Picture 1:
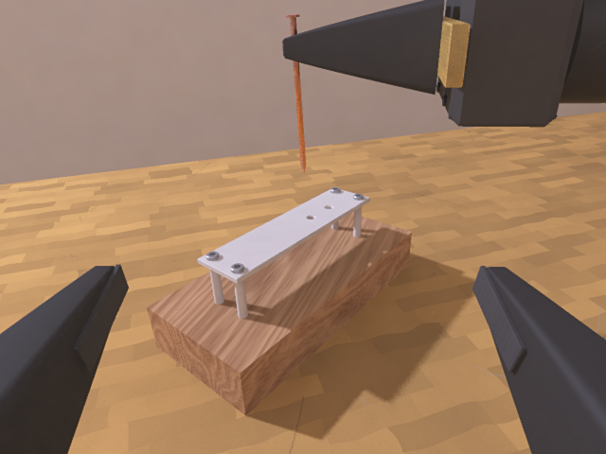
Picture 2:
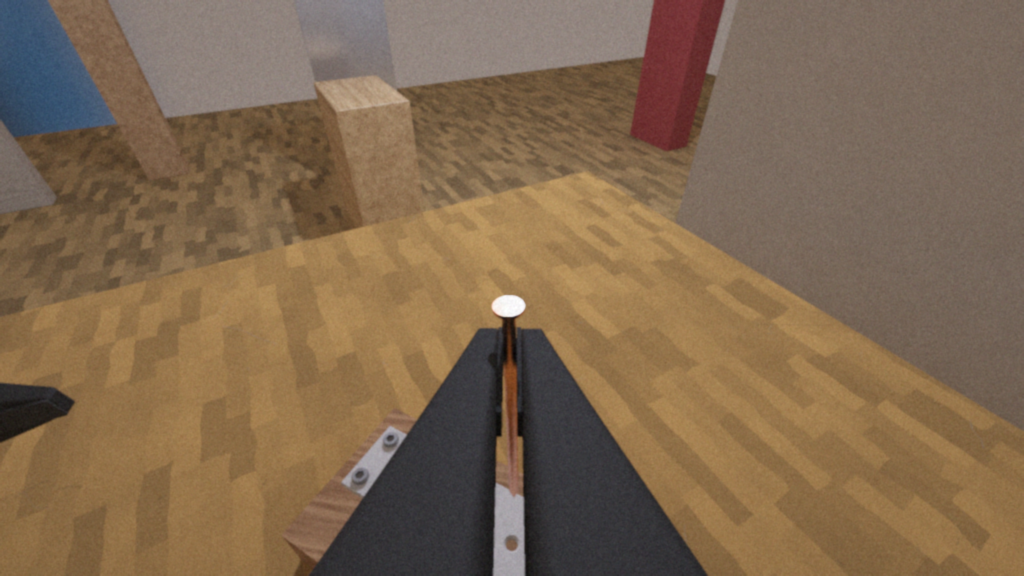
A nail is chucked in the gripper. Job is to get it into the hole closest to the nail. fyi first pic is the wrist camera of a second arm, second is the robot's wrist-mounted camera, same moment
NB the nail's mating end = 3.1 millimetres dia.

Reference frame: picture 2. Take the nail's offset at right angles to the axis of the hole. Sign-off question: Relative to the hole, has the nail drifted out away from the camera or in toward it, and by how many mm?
Out away from the camera, 4 mm
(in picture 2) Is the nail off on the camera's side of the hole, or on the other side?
the other side
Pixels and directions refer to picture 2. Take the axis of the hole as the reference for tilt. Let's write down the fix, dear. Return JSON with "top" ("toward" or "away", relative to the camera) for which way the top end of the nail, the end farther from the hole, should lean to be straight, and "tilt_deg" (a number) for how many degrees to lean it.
{"top": "toward", "tilt_deg": 2}
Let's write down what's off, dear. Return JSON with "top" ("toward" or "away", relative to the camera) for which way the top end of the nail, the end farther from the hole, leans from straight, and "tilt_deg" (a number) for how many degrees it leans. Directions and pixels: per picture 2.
{"top": "away", "tilt_deg": 2}
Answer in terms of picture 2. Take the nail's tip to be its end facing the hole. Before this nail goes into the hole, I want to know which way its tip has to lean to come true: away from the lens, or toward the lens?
Away from the lens
